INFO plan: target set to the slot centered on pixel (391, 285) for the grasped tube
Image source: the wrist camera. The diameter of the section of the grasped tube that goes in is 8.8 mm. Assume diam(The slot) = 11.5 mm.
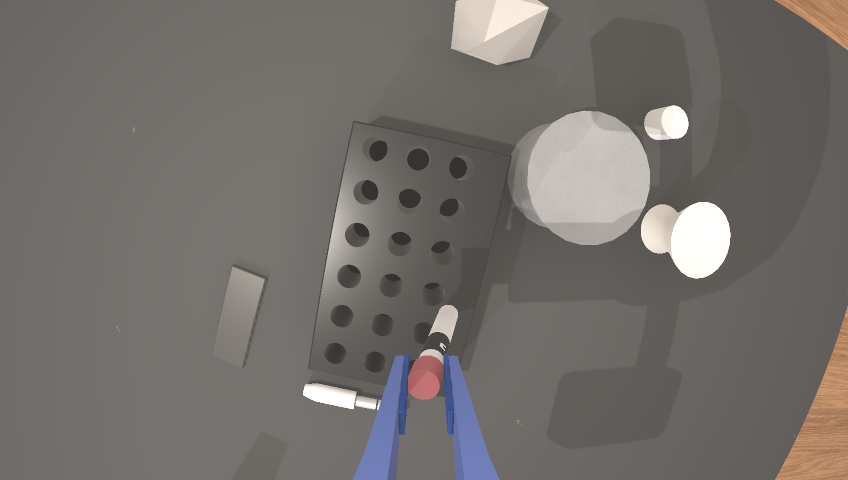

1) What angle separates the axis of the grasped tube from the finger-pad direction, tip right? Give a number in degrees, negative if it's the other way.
9

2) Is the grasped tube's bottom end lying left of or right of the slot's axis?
Right

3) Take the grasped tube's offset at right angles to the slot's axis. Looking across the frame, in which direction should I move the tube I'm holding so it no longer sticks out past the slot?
To the left.

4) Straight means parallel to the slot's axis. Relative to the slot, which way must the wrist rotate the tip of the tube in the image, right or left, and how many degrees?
Left, 10 degrees

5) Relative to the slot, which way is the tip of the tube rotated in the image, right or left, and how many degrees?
Right, 10 degrees

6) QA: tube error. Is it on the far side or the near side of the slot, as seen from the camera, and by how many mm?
Far side, 10 mm

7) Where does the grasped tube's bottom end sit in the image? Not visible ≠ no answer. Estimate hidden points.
(448, 313)

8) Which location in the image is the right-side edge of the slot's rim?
(403, 285)

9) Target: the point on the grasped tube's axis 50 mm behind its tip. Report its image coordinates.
(432, 359)

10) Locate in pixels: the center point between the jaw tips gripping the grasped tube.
(426, 363)

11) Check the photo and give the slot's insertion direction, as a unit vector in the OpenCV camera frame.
[-0.01, -0.16, 0.99]

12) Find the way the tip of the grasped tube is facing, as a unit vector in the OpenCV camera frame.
[0.17, -0.17, 0.97]

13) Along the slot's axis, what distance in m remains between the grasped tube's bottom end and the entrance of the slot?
Unclear from nearly end-on: probably 0.008 to 0.031 m. A look from the side would settle it.

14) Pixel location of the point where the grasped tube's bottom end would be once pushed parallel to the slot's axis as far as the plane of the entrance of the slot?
(446, 305)
